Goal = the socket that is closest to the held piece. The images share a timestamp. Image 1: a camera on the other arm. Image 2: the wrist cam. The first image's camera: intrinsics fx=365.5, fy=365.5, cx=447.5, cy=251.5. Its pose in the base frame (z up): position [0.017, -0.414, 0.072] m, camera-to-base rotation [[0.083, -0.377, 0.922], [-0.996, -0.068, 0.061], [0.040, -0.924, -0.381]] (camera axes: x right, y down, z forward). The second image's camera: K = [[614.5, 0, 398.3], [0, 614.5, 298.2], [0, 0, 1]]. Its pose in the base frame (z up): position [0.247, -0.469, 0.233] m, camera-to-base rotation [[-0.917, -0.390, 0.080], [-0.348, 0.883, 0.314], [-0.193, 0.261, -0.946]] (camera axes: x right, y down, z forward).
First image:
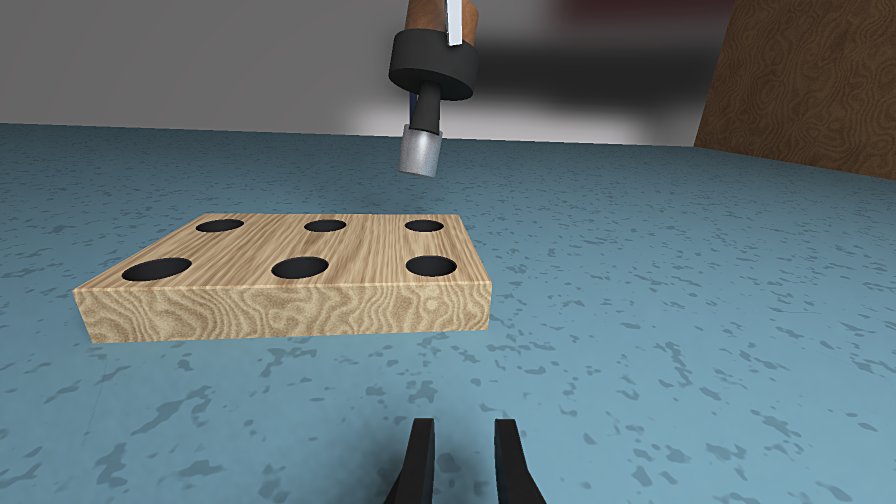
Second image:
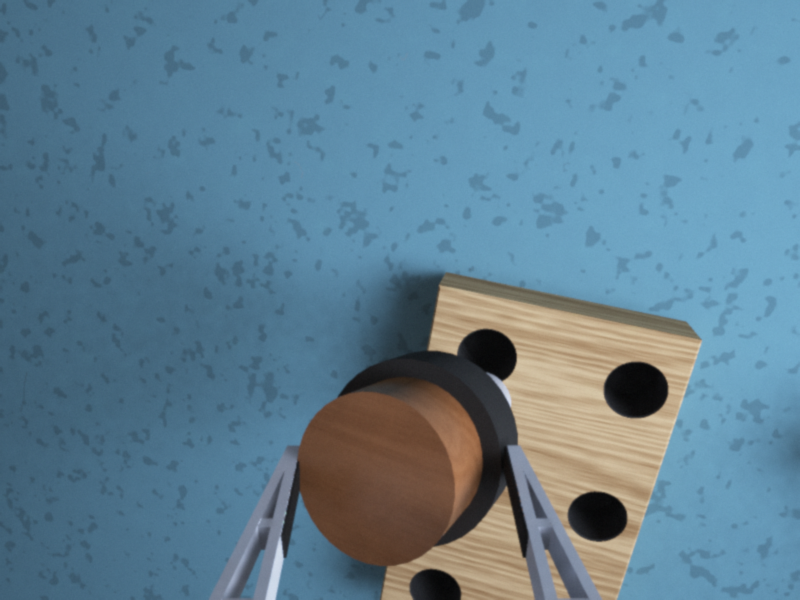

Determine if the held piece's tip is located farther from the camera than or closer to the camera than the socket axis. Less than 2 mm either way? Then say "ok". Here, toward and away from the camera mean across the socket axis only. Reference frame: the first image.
ok
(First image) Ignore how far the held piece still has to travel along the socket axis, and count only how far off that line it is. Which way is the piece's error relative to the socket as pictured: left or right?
Left
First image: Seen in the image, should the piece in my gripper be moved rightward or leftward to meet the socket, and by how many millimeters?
Rightward, 5 mm
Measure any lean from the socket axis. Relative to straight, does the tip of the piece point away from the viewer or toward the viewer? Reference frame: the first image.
toward
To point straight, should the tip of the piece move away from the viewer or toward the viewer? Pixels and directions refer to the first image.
away
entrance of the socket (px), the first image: (424, 225)
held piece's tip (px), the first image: (416, 174)
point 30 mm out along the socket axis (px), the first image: (425, 175)
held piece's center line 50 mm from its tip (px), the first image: (431, 84)
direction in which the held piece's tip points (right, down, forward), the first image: [-0.18, 0.98, 0.12]
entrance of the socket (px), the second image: (486, 357)
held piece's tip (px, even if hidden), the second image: (481, 401)
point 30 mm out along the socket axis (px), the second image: (481, 387)
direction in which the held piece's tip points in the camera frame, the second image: [0.39, -0.04, 0.92]
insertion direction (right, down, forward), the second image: [0.19, -0.26, 0.95]
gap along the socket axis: 31 mm
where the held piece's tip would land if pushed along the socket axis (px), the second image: (486, 369)
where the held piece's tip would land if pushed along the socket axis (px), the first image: (415, 226)
